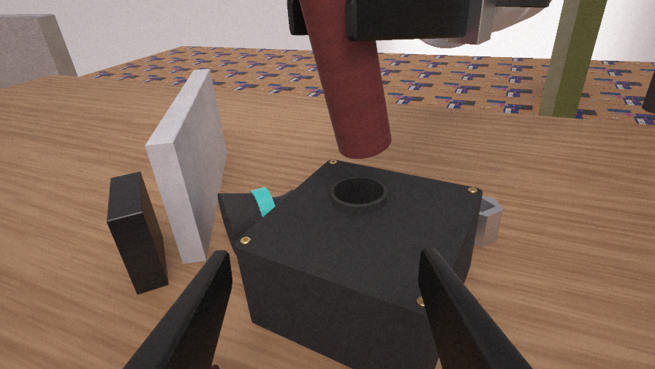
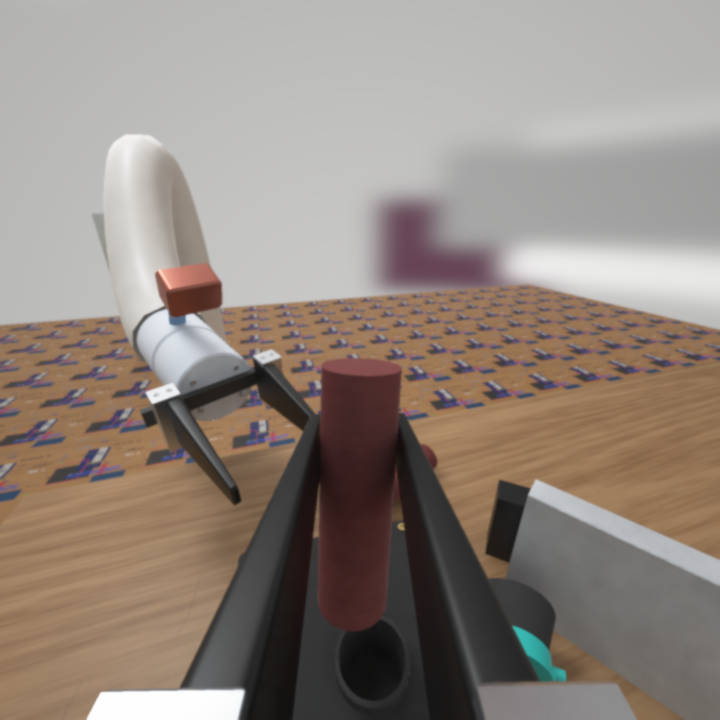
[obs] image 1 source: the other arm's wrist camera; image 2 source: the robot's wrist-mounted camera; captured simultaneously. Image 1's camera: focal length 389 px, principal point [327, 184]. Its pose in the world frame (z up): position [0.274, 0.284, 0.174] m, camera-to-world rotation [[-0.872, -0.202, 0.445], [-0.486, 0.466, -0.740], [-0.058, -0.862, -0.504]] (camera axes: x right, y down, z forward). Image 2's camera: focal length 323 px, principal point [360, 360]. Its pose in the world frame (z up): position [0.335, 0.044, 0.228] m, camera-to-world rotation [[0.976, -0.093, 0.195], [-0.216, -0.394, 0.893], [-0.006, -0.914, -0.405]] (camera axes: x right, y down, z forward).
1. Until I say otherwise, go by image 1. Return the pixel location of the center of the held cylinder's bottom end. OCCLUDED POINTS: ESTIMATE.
[364, 142]
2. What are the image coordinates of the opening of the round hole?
[358, 190]
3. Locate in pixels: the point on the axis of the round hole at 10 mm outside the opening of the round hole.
[358, 174]
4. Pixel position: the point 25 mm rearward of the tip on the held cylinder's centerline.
[355, 98]
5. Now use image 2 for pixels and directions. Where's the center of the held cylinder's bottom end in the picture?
[352, 596]
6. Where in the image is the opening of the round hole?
[372, 655]
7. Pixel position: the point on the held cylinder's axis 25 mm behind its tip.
[354, 540]
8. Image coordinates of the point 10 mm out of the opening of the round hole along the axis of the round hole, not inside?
[372, 641]
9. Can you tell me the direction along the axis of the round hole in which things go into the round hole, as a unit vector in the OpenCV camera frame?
[0.01, 0.91, 0.40]
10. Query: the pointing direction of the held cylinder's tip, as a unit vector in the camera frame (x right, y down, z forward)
[-0.04, 0.98, 0.20]
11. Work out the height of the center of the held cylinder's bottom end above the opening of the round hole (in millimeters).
32.7
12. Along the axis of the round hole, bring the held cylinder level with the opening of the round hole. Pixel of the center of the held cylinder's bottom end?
[353, 642]
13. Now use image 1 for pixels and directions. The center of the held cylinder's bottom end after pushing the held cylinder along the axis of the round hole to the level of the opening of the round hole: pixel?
[365, 198]
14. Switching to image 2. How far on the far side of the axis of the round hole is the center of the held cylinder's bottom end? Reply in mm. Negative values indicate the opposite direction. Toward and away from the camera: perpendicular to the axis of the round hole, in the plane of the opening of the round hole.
4.3
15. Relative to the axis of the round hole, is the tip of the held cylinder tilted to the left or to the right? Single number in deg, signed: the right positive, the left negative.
-2.5
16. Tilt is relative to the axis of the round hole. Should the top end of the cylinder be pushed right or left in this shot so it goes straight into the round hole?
Left.
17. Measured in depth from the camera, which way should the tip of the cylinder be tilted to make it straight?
Away from the camera
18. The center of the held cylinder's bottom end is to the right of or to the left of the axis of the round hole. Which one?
Left
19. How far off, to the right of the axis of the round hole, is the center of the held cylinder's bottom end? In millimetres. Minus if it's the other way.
-7.8
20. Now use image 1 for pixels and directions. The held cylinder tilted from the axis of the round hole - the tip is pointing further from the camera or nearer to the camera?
Further
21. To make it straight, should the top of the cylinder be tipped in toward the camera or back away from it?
It should be tipped 8.4 degrees back away from the camera.
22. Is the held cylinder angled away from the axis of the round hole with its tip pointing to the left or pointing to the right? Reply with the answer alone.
Right
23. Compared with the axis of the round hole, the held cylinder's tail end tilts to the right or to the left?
Left
